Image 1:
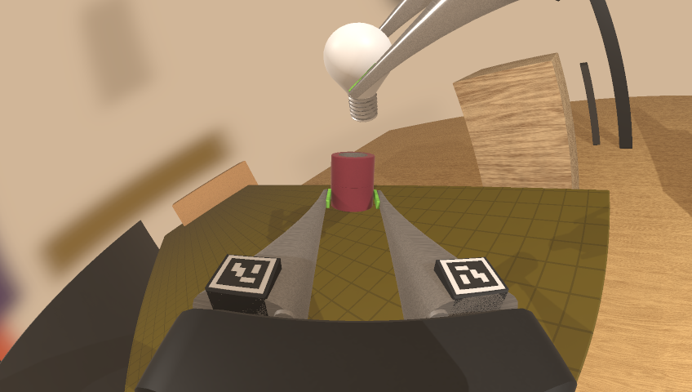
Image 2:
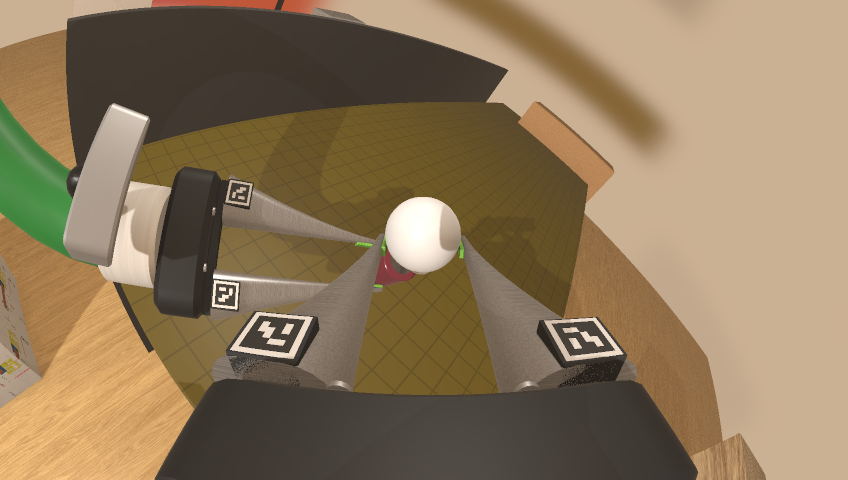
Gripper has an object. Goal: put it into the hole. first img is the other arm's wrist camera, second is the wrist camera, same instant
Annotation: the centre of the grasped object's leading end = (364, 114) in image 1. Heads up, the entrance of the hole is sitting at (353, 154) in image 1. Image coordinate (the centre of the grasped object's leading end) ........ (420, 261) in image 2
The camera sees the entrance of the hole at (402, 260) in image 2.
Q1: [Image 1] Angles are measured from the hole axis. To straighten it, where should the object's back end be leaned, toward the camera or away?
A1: It should be leaned away from the camera.
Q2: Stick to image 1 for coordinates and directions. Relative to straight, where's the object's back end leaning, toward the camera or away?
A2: It's leaning toward the camera.
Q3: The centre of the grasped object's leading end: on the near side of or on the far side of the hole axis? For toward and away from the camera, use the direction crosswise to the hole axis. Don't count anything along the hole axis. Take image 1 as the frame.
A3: near side
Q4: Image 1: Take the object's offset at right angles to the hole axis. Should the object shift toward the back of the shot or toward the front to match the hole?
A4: Toward the back
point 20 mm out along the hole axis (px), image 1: (353, 123)
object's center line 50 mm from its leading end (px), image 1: (356, 36)
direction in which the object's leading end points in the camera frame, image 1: [0.11, 0.62, 0.78]
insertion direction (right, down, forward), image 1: [-0.02, 0.95, 0.30]
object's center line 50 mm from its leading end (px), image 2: (423, 224)
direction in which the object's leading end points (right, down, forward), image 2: [-0.04, 0.41, 0.91]
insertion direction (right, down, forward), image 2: [-0.59, 0.25, 0.77]
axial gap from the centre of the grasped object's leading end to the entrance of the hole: 25.4 mm
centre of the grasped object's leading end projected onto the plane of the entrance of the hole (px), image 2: (398, 269)
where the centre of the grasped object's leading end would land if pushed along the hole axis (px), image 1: (363, 155)
